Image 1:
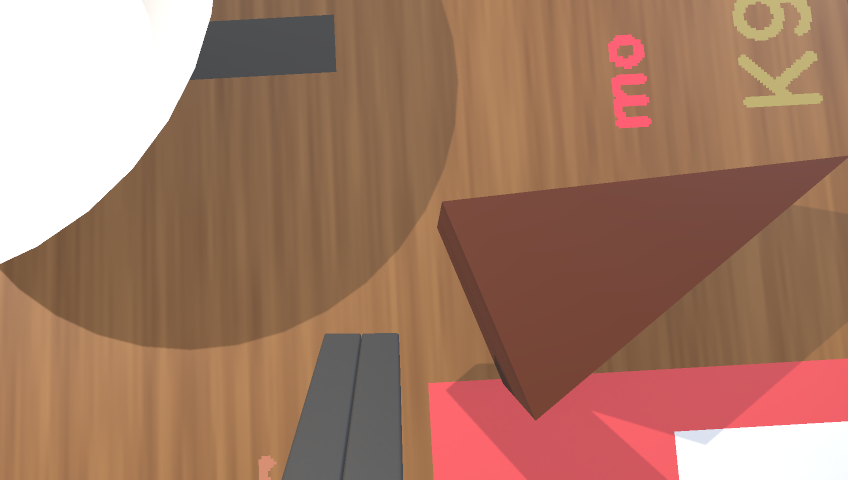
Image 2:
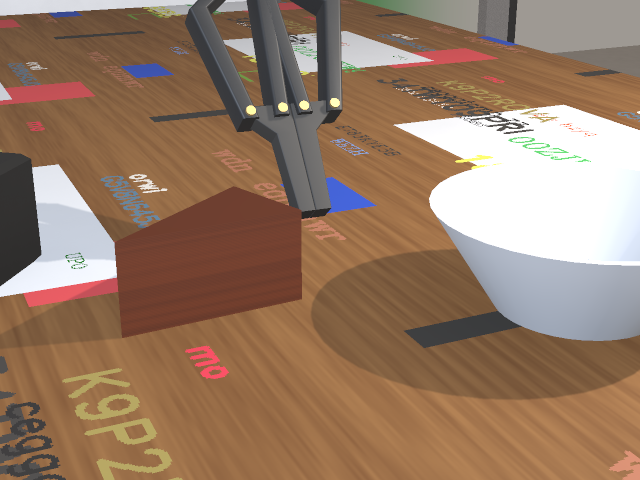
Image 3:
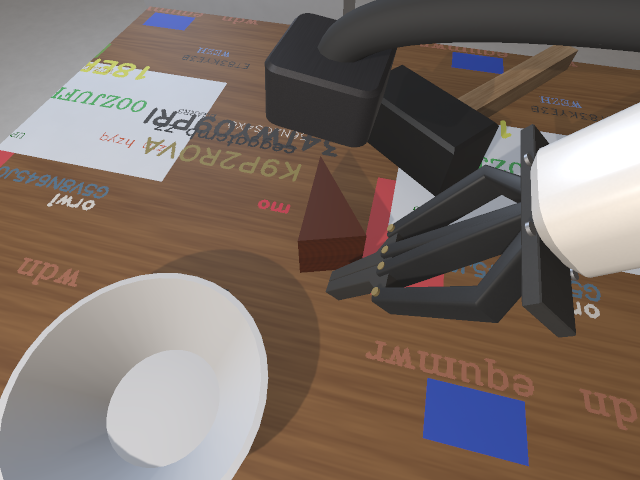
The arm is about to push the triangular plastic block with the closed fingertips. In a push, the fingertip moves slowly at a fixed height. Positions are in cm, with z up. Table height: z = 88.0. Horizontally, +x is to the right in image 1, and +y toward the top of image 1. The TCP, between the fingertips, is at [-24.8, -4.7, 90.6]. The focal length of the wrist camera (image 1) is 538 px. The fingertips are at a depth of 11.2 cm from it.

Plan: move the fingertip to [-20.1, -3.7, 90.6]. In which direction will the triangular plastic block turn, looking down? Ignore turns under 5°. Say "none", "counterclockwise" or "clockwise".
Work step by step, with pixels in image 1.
The push goes from [363, 353] to [584, 306].
In image 1, it goes mostly right.
The center of mass is at [580, 262]. Projected to the push's height, it's at [588, 261].
The push's line passes below the center of mass.
Pushing right, below the center of mass, turns it counterclockwise.
Answer: counterclockwise
